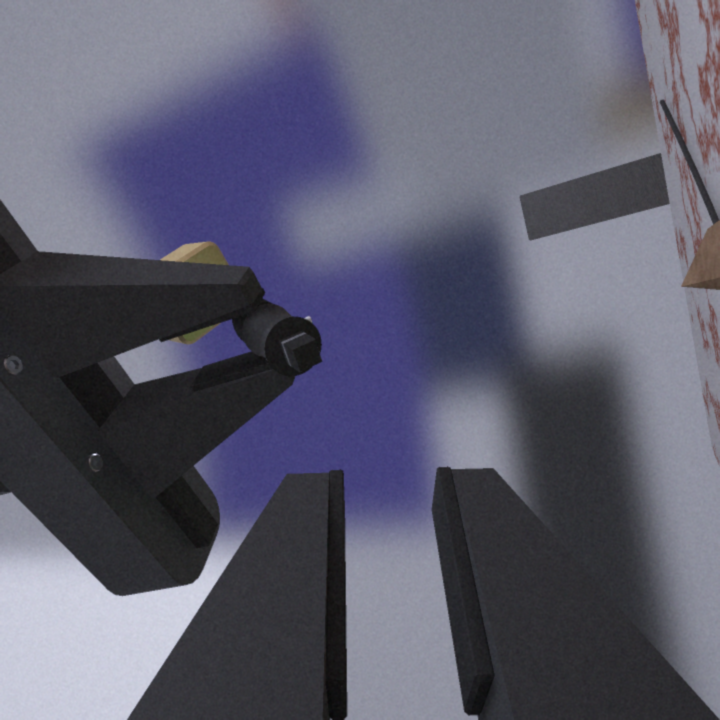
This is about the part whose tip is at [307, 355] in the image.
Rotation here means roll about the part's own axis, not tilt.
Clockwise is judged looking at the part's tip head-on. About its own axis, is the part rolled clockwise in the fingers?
Yes
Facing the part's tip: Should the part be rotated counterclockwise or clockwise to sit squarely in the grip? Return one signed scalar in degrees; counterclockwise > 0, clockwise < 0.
8
